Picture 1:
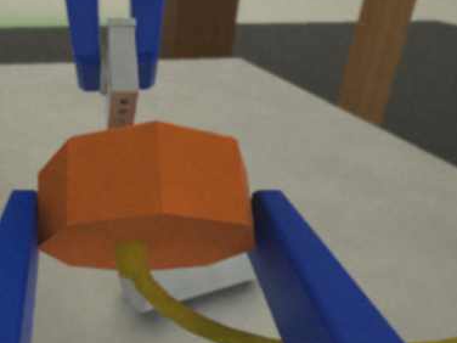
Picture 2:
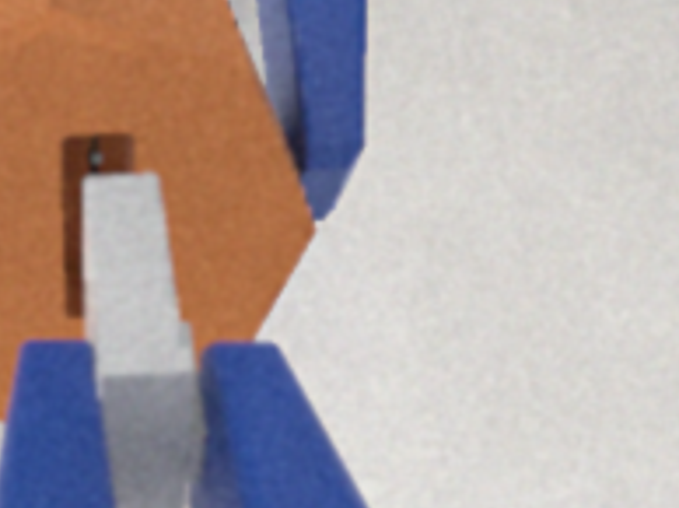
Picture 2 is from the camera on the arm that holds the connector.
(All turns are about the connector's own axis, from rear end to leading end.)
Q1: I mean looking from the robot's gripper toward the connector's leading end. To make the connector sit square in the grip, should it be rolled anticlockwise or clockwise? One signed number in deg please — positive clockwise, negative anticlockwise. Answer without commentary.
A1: 5
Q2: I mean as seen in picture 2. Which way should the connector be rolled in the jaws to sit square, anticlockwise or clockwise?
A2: clockwise
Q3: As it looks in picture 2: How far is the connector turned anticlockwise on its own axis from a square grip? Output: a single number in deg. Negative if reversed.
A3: 5
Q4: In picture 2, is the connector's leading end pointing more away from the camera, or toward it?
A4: away
